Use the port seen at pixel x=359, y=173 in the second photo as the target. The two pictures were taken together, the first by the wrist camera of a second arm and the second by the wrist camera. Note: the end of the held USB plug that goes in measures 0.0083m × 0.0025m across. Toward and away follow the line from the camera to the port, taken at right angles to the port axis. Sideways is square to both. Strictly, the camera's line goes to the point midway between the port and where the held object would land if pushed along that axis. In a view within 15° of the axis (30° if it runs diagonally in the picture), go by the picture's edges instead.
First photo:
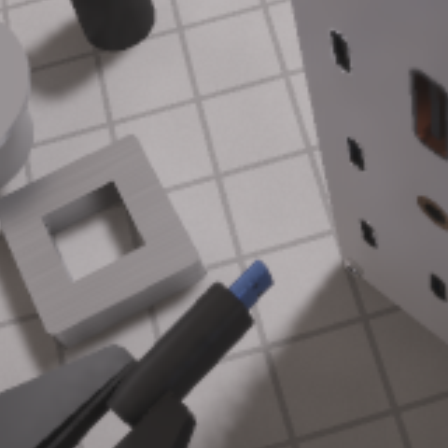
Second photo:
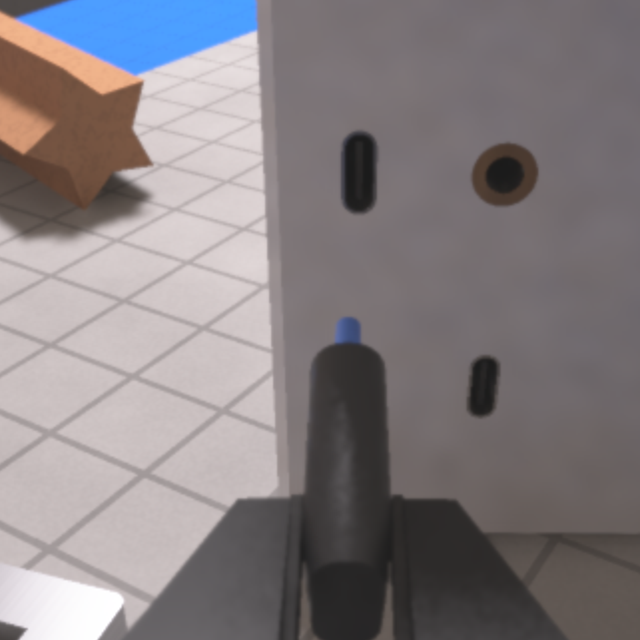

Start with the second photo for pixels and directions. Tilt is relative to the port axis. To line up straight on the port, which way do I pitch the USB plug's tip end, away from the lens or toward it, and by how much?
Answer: Away from the lens, 3°

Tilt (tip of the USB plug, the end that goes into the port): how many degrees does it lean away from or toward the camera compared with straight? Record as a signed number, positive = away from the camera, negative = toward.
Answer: -3°

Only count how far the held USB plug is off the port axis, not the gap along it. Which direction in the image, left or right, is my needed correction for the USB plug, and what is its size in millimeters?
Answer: Right, 1.2 mm

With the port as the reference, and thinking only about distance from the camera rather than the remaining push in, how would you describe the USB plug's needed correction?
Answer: Closer to the camera

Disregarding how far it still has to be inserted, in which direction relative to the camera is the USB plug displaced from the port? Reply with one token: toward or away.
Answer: away

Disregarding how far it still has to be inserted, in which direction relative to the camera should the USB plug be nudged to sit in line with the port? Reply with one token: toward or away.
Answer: toward
